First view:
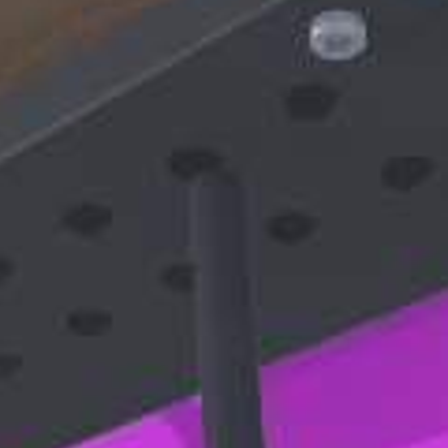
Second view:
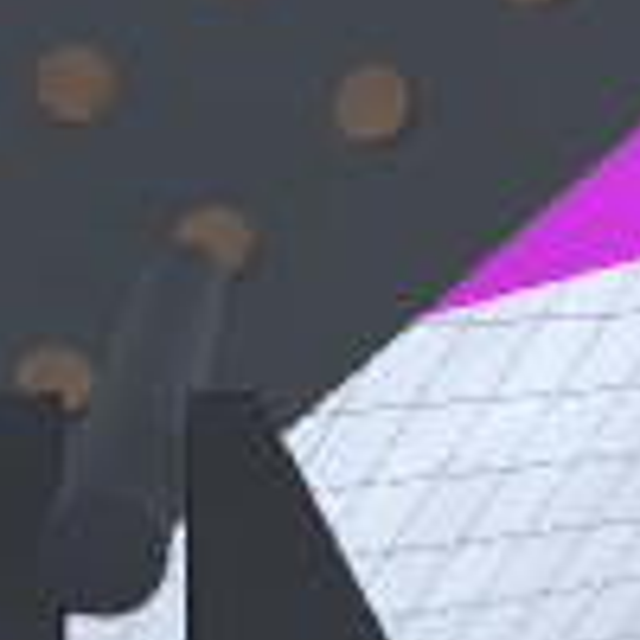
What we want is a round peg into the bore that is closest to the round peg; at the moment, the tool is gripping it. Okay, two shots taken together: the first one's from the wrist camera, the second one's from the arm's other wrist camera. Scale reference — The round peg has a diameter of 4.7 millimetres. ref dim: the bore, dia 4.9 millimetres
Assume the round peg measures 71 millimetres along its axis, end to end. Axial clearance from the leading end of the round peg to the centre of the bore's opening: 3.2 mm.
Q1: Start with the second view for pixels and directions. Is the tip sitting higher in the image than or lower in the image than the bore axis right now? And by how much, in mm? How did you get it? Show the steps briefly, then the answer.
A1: Tip at [184, 279], bore at [214, 248]
Gap along the axis ≈ 3.2 mm
Pushed straight in, it lands at [183, 272]
Its miss has a component of 23.9 px toward the bottom of the picture
Scale that way ≈ 16.78 px/mm
Offset = 23.9 / 16.78 = 1.4 mm
=> lower, 1.4 mm
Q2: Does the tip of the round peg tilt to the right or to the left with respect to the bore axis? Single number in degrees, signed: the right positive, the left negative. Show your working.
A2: Tip at [184, 279]
50 mm back along its center line: [136, 443]
If it were straight, that would be at [208, 414]
The difference has a component of 72.4 px to the left
At about 23.5 px/mm, that's 72.4 / 23.5 = 3.1 mm
Its tail end leans asin(3.1 / 50) = 4° that way, so its tip points to the right
=> 4
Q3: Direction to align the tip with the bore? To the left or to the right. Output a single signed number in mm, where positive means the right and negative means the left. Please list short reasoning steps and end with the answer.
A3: Tip at [184, 279], bore at [214, 248]
Gap along the axis ≈ 3.2 mm
Pushed straight in, it lands at [183, 272]
Its miss has a component of 31.8 px to the left
Scale that way ≈ 16.86 px/mm
Offset = 31.8 / 16.86 = 1.9 mm
=> 1.9
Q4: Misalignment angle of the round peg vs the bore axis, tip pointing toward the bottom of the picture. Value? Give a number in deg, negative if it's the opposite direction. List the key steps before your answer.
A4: Tip at [184, 279]
50 mm back along its center line: [136, 443]
If it were straight, that would be at [208, 414]
The difference has a component of 29.6 px toward the bottom of the picture
At about 23.19 px/mm, that's 29.6 / 23.19 = 1.3 mm
Its tail end leans asin(1.3 / 50) = 1° that way, so its tip points toward the top of the picture
=> -1
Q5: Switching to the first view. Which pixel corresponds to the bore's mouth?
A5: [195, 164]
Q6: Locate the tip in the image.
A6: [217, 186]
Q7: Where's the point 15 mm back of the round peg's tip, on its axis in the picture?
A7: [227, 341]
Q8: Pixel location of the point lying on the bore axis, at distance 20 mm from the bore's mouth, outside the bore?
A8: [191, 373]
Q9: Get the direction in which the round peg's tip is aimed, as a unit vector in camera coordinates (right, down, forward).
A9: [-0.06, -0.89, 0.45]
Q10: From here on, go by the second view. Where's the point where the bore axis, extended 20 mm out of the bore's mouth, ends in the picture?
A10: [226, 288]
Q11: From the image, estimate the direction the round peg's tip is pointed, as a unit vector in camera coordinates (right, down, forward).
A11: [0.04, -0.17, 0.98]
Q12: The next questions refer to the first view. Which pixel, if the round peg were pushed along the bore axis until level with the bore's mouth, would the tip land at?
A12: [218, 154]
